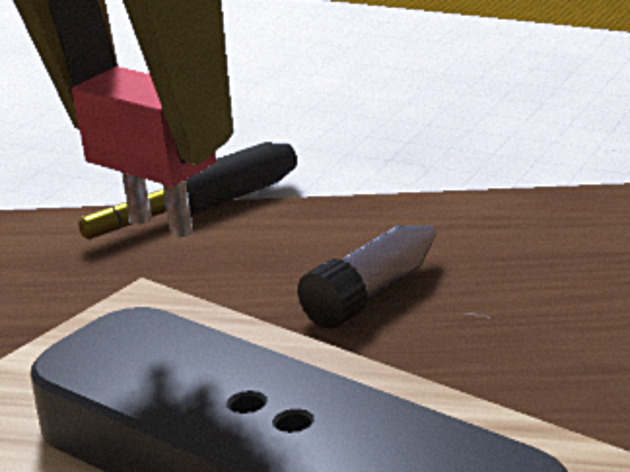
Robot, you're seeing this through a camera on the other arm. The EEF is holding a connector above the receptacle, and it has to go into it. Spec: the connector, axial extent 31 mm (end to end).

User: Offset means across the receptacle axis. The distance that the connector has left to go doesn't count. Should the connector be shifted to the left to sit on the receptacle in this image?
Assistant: No

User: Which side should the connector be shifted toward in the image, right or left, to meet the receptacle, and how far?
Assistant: Right, 17.0 mm

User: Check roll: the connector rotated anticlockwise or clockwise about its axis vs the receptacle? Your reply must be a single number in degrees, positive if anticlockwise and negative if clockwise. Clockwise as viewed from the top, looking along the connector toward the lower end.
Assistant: 0

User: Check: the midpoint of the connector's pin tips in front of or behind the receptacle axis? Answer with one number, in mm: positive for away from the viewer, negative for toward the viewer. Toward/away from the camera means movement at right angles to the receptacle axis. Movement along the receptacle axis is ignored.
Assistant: 38.8

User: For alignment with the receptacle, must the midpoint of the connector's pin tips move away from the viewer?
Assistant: no

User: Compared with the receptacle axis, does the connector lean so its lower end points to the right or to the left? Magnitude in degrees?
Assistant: right, 1°
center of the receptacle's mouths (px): (269, 411)
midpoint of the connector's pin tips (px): (161, 225)
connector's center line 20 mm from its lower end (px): (146, 138)
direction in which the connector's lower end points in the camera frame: [0.07, 0.89, 0.45]
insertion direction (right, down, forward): [0.05, 0.90, 0.44]
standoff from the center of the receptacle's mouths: 23.8 mm
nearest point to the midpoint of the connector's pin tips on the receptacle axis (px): (258, 304)
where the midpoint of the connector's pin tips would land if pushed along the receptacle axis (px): (174, 324)
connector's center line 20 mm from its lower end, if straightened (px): (149, 137)
